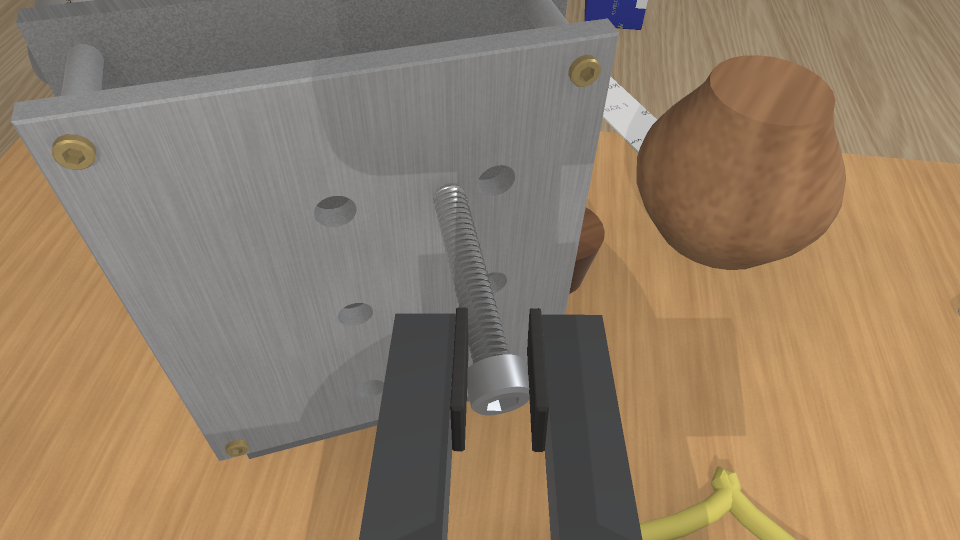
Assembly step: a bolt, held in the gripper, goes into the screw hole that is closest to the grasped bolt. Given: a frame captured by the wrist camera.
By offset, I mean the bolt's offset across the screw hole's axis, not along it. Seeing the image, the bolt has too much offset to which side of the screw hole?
The left
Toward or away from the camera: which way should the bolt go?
Away from the camera
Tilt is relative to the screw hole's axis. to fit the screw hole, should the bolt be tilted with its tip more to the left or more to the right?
left
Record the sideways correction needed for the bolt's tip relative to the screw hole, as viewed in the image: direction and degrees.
Left, 6°
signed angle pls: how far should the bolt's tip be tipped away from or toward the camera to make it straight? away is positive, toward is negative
+7°
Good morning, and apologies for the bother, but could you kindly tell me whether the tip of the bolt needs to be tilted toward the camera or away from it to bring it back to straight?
Away
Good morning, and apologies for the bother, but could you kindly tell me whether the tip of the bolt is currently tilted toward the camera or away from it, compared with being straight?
Toward
